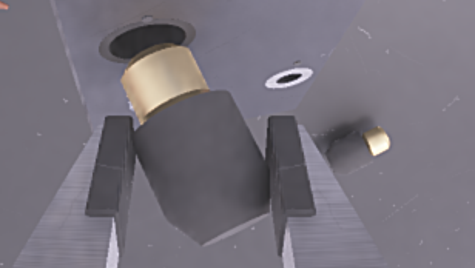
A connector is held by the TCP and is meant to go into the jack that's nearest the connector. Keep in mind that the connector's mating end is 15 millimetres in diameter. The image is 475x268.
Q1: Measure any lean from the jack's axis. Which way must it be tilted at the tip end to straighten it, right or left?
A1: right

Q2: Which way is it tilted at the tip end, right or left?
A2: left

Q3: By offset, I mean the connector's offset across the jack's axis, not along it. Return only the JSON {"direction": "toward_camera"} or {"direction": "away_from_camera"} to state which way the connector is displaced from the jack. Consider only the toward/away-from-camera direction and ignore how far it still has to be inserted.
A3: {"direction": "away_from_camera"}

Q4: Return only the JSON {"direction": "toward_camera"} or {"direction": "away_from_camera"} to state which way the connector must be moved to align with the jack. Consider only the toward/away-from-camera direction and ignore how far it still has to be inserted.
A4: {"direction": "toward_camera"}

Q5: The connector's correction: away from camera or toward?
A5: Toward the camera.
